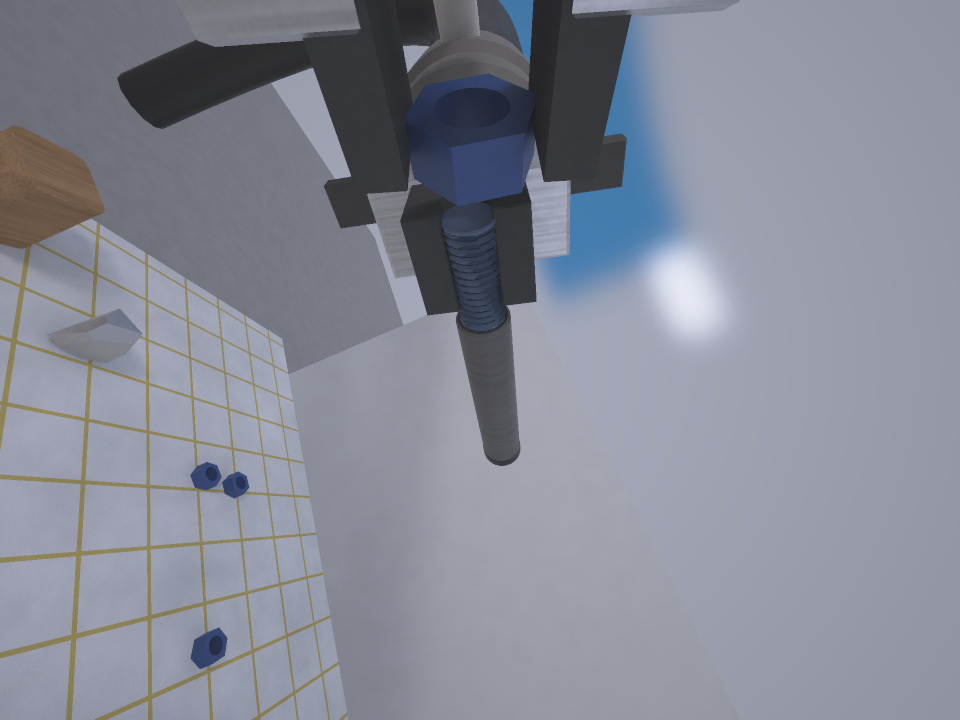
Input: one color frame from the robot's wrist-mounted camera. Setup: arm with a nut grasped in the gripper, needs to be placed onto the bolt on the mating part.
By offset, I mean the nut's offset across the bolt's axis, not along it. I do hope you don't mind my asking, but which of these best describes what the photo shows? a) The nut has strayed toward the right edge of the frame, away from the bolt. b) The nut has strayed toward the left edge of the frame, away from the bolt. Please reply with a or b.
a
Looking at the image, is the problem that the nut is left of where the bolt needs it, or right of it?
It's right of it.
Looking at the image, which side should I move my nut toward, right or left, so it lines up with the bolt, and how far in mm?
Left, 2 mm
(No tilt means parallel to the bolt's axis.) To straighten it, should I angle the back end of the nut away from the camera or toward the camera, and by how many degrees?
Away from the camera, 9 degrees
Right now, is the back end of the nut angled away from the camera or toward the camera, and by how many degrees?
Toward the camera, 9 degrees
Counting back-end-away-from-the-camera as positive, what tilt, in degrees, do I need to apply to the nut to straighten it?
9 degrees
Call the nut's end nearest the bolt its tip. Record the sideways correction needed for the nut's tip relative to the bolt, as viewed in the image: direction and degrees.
Right, 3°
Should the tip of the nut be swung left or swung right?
It should be swung right.
